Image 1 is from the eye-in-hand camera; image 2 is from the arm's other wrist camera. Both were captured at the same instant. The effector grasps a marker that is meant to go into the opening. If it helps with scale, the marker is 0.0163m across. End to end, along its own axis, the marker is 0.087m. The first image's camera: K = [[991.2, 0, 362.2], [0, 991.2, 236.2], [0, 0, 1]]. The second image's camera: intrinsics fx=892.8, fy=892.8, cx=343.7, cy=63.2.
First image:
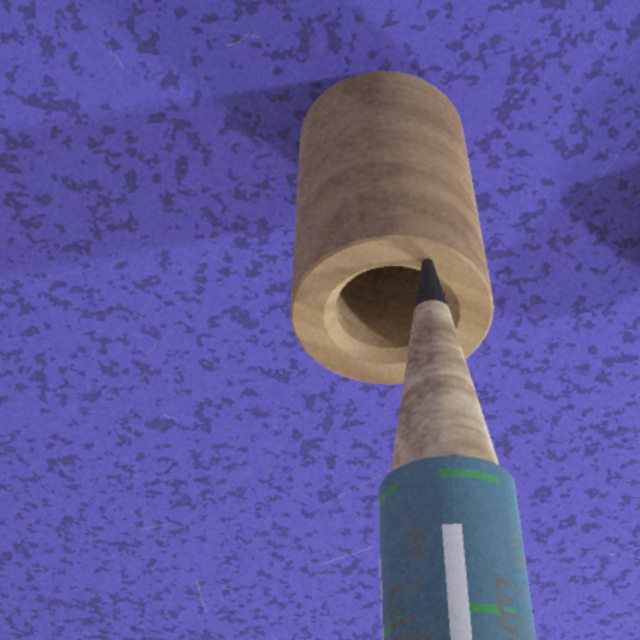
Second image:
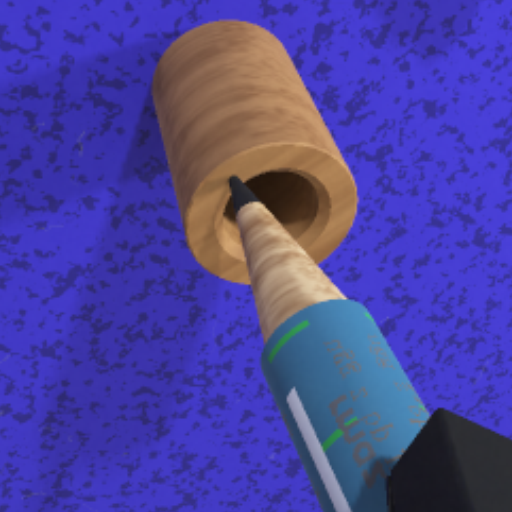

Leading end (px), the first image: [427, 262]
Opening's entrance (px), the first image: [391, 316]
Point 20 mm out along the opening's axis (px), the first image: [398, 418]
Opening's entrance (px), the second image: [273, 217]
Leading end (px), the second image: [233, 179]
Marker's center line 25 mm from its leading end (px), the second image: [287, 284]
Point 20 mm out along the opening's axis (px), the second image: [303, 296]
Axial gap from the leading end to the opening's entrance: 0 mm
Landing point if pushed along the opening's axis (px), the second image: [232, 178]
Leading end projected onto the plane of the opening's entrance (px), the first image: [427, 261]
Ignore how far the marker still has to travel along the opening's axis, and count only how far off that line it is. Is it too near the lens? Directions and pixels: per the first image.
Yes
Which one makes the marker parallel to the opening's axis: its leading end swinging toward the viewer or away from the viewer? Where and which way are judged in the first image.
Away
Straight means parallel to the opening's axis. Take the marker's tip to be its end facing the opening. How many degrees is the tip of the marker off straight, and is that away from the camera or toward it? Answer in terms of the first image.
8°, toward the camera
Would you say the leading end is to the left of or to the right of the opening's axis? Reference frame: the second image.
Left
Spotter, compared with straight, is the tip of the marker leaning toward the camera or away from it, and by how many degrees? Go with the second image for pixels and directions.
Toward the camera, 6°
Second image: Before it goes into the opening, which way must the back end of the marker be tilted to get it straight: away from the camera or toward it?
The back end must be tilted 6° toward the camera.
